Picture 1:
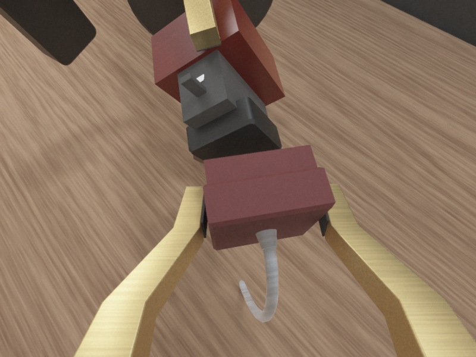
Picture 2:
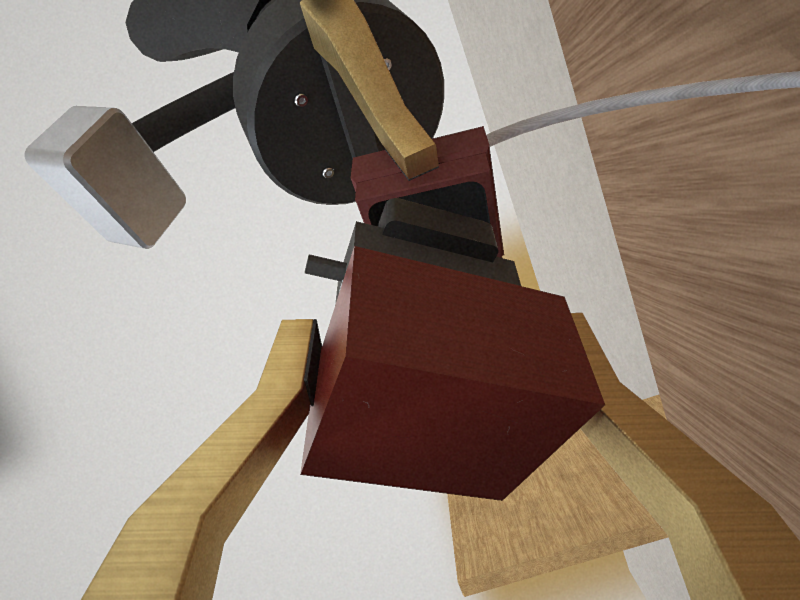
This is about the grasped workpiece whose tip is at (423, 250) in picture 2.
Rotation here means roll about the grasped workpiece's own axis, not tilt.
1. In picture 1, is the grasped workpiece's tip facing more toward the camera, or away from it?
toward
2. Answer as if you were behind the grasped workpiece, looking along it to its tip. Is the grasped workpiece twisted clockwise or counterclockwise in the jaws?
clockwise
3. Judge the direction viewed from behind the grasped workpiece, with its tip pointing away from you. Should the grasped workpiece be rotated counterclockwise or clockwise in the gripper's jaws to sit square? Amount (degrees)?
counterclockwise, 19°
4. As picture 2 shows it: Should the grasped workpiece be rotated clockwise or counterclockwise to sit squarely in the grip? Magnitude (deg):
counterclockwise, 19°
